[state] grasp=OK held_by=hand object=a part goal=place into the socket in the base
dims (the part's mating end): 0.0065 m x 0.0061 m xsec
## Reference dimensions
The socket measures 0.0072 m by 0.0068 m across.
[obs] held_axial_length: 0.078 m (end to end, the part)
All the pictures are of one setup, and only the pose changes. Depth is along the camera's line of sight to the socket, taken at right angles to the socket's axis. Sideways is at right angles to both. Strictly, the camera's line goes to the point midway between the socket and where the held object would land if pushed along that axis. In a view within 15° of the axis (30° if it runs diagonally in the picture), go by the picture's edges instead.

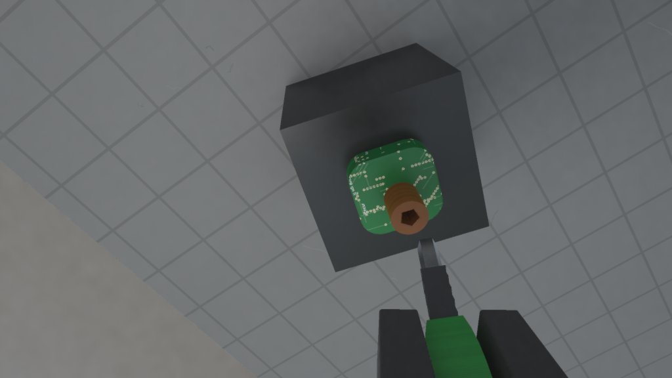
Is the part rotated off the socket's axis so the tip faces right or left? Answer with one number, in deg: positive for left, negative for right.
-8.0
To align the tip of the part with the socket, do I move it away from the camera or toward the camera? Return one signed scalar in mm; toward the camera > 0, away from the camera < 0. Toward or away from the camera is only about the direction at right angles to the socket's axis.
-2
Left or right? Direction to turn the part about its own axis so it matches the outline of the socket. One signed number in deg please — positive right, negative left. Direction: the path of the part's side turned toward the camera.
-4.4
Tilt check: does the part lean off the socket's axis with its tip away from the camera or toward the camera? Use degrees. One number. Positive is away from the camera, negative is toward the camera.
-7.0

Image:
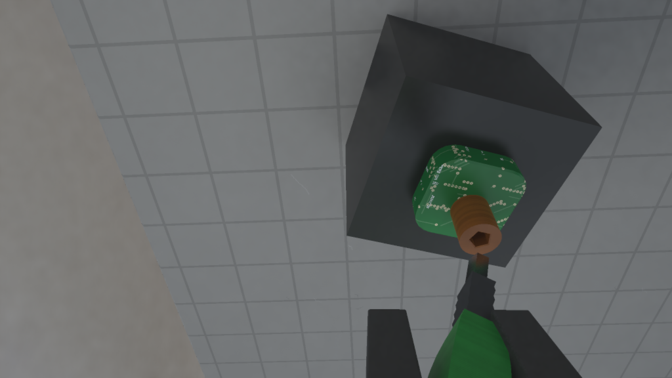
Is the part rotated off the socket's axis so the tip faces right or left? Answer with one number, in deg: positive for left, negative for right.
-13.9
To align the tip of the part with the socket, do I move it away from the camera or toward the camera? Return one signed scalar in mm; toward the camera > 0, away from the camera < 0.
0
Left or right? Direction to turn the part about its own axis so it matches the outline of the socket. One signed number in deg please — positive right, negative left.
-0.2
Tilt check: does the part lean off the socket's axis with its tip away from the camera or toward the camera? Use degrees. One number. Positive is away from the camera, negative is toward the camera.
16.6

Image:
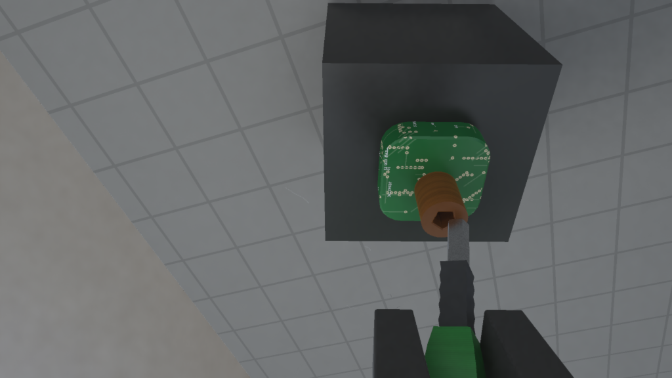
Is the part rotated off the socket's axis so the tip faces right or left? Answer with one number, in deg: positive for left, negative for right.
-15.1
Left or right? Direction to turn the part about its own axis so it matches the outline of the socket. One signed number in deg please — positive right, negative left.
23.2
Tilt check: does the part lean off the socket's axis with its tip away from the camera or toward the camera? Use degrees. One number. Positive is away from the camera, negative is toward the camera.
-15.6
